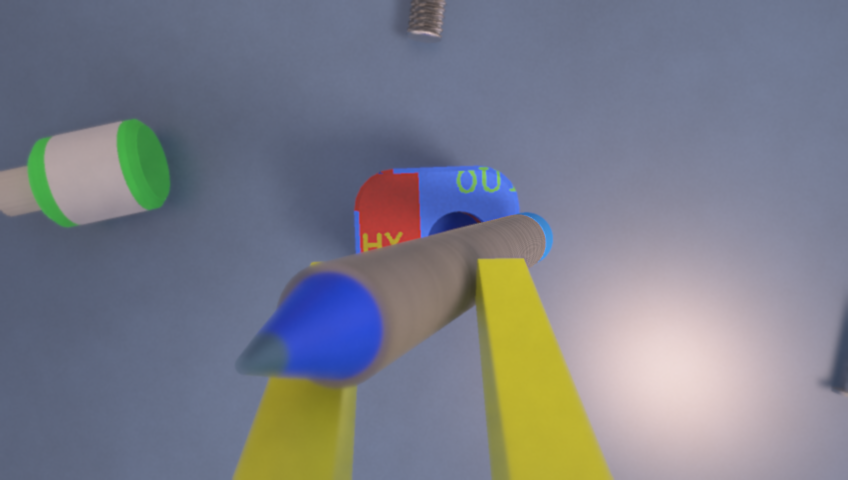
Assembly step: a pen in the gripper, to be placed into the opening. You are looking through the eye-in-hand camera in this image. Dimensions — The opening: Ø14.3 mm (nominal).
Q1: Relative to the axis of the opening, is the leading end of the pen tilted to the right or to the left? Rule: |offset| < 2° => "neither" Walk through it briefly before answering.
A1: Leading end at [527, 237]
50 mm back along its center line: [459, 268]
If it were straight, that would be at [587, 252]
The difference has a component of 125.1 px to the left
At about 7.51 px/mm, that's 125.1 / 7.51 = 16.7 mm
Its back end leans asin(16.7 / 50) = 20° that way, so its leading end points to the right
=> right
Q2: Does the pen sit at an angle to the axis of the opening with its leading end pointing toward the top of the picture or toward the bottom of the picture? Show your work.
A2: Leading end at [527, 237]
50 mm back along its center line: [459, 268]
If it were straight, that would be at [587, 252]
The difference has a component of 17.7 px toward the bottom of the picture
At about 7.5 px/mm, that's 17.7 / 7.5 = 2.4 mm
Its back end leans asin(2.4 / 50) = 3° that way, so its leading end points toward the top of the picture
=> up
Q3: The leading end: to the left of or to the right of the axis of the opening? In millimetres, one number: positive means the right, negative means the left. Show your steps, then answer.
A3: Leading end at [527, 237], opening at [459, 243]
Gap along the axis ≈ 10.8 mm
Pushed straight in, it lands at [519, 236]
Its miss has a component of 59.9 px to the right
Scale that way ≈ 4.59 px/mm
Offset = 59.9 / 4.59 = 13.1 mm
=> 13.1
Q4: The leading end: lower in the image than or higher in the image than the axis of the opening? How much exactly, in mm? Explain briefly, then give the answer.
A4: Leading end at [527, 237], opening at [459, 243]
Gap along the axis ≈ 10.8 mm
Pushed straight in, it lands at [519, 236]
Its miss has a component of 7.8 px toward the top of the picture
Scale that way ≈ 4.59 px/mm
Offset = 7.8 / 4.59 = 1.7 mm
=> 1.7 mm higher
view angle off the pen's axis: 12°
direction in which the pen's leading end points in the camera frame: [0.32, -0.09, 0.94]
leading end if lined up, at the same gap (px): [463, 246]
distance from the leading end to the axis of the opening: 13.2 mm
